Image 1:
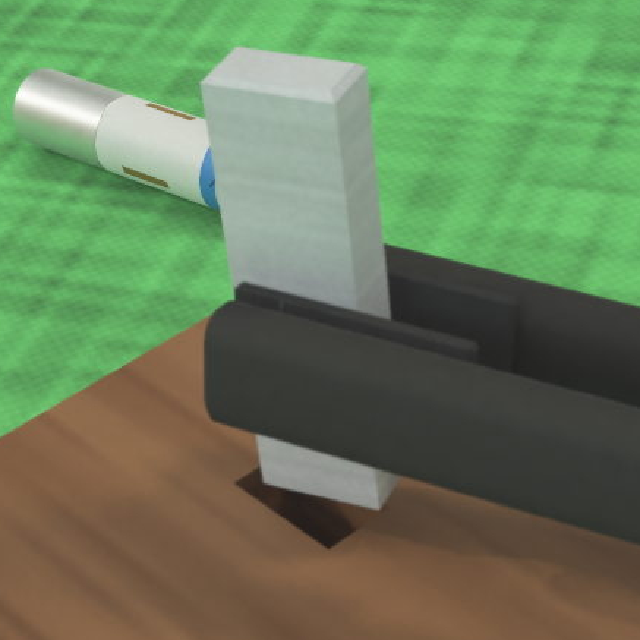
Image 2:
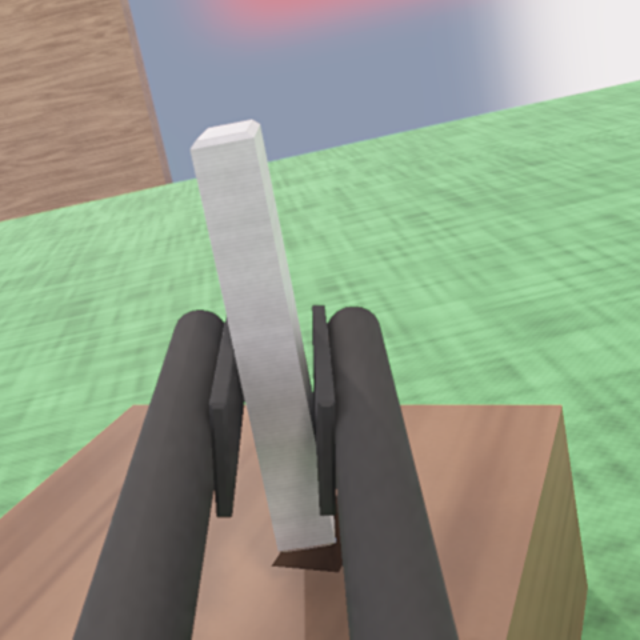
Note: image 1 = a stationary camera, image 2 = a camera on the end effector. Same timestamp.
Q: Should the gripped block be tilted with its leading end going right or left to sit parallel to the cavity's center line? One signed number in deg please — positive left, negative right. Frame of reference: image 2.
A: -1

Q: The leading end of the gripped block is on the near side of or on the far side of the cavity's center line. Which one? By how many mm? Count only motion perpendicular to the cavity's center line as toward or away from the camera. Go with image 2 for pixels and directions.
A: Near side, 4.3 mm

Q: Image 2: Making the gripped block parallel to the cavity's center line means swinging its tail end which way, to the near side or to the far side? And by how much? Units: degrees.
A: Near side, 1°

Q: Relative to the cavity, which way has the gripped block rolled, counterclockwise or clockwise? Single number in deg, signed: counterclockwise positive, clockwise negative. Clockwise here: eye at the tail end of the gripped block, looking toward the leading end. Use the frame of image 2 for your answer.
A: 23
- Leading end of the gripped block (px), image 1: (334, 482)
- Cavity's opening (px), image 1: (311, 495)
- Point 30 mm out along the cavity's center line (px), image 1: (283, 288)
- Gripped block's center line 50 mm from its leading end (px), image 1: (285, 93)
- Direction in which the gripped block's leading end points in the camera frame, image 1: [0.09, 0.76, 0.65]
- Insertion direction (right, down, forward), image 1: [0.08, 0.75, 0.66]
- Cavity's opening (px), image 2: (327, 530)
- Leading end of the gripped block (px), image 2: (307, 519)
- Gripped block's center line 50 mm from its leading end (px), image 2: (230, 152)
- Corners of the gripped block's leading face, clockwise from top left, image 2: (287, 497), (326, 491), (329, 545), (285, 552)
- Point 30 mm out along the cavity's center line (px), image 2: (282, 331)
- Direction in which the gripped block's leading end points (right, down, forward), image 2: [0.19, 0.96, 0.22]
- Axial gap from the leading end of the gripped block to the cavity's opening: 4.9 mm
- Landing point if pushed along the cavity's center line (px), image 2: (314, 552)
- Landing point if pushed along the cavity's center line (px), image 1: (338, 513)

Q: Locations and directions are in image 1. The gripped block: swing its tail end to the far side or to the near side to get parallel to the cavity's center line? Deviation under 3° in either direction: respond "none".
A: none

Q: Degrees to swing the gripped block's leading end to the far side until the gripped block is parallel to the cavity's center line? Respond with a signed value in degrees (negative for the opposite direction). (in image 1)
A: 1
